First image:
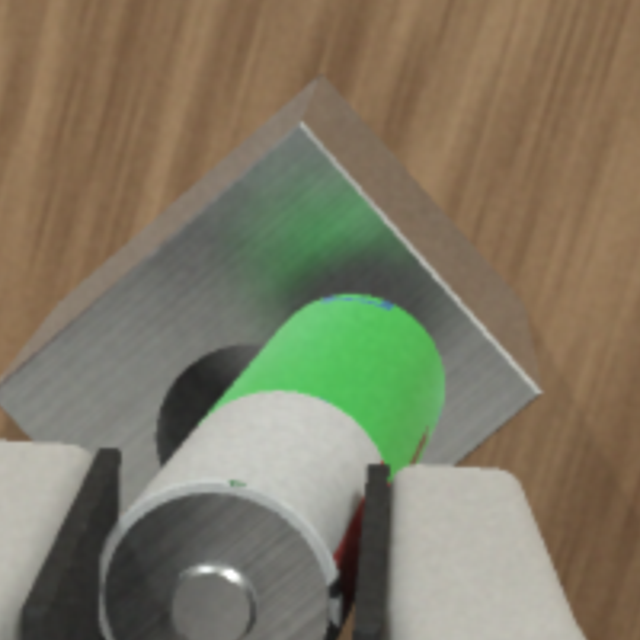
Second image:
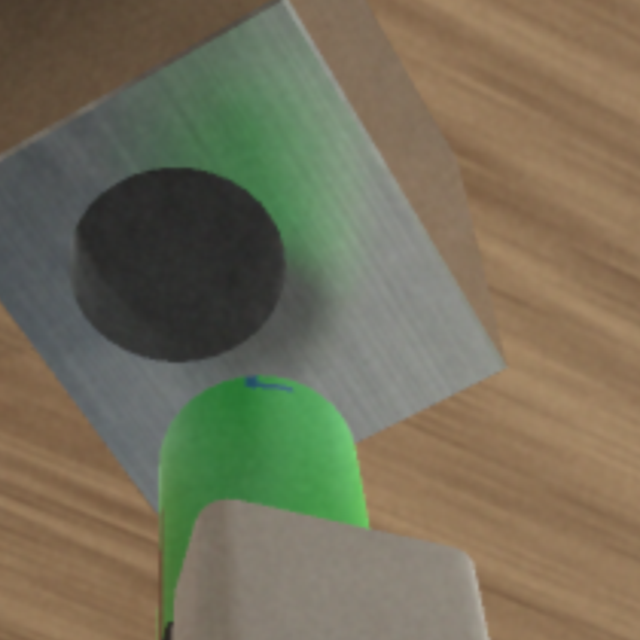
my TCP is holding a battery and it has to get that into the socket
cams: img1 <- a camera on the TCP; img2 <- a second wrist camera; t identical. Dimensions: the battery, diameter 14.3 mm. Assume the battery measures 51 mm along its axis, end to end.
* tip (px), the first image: (354, 383)
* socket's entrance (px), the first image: (253, 438)
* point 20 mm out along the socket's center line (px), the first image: (233, 507)
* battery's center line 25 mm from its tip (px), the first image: (296, 475)
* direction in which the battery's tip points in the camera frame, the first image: [0.08, -0.22, 0.97]
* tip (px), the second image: (257, 464)
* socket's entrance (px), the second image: (177, 267)
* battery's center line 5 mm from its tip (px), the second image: (260, 494)
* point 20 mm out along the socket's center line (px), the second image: (176, 407)
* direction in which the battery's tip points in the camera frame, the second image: [-0.04, -0.46, 0.89]
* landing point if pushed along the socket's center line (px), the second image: (253, 384)
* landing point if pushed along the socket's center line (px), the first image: (358, 350)
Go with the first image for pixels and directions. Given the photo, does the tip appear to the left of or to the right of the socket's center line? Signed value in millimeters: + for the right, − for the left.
+9
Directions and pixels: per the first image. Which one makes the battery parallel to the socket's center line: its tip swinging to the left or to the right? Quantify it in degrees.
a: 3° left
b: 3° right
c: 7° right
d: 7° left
d
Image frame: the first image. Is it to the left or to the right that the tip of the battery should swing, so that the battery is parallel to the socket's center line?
left
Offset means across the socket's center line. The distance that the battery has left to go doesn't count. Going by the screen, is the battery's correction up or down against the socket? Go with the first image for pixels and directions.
The correction is down on the screen.
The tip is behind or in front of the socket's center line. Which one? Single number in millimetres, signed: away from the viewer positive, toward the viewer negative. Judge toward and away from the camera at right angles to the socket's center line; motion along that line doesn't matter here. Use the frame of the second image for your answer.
+10
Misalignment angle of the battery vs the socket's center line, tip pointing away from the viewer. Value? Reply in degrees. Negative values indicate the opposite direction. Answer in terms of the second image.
+7
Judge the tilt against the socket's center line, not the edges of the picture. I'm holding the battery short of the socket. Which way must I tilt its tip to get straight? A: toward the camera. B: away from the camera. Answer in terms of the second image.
A
